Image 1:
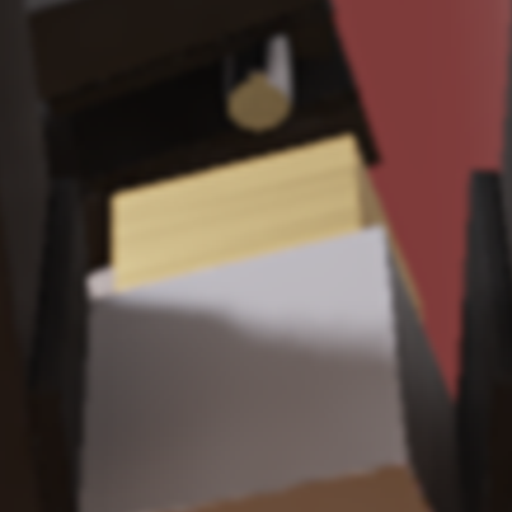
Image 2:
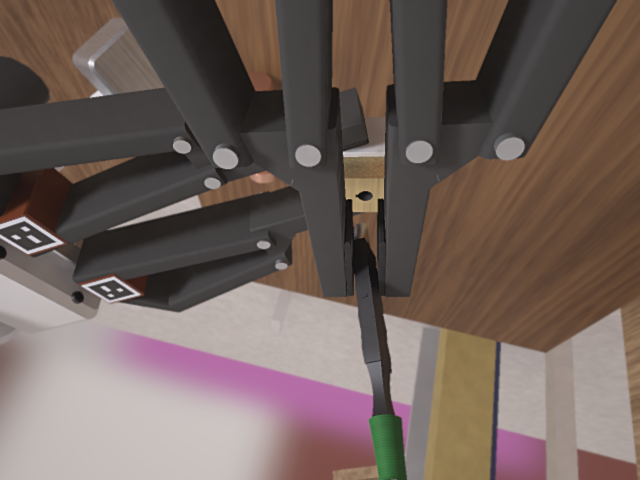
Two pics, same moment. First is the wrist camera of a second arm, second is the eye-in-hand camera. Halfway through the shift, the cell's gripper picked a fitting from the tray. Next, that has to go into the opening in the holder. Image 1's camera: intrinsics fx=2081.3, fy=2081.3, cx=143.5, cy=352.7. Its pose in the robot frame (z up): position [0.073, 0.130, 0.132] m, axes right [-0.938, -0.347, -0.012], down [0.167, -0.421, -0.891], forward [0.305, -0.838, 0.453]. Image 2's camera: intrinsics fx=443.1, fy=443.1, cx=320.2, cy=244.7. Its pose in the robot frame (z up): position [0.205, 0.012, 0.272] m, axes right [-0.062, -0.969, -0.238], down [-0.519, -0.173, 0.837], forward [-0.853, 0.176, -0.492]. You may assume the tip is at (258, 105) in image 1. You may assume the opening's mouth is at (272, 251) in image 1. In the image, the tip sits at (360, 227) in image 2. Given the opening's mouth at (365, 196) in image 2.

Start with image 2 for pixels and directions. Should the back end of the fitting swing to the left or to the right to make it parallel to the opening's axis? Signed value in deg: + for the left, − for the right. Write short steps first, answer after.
Tip at (360, 227)
50 mm back along its center line: (385, 418)
If it were straight, that would be at (358, 418)
The difference has a component of 26.2 px to the right
At about 4.86 px/mm, that's 26.2 / 4.86 = 5.4 mm
Its back end leans asin(5.4 / 50) = 6° that way, so its tip points to the left
Final answer: 6
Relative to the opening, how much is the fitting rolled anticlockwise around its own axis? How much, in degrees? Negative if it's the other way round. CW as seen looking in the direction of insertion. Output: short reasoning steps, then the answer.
Across its tip, its midline runs from (352, 229) to (368, 224)
Matched to the opening, that would run from (352, 227) to (368, 226)
So it's rolled about 19° anticlockwise
Final answer: 19
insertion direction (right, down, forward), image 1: [0.01, 0.78, -0.62]
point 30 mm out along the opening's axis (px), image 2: (365, 287)
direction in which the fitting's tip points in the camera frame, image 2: [-0.05, -0.81, 0.58]
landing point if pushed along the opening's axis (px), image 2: (360, 196)
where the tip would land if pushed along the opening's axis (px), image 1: (266, 237)
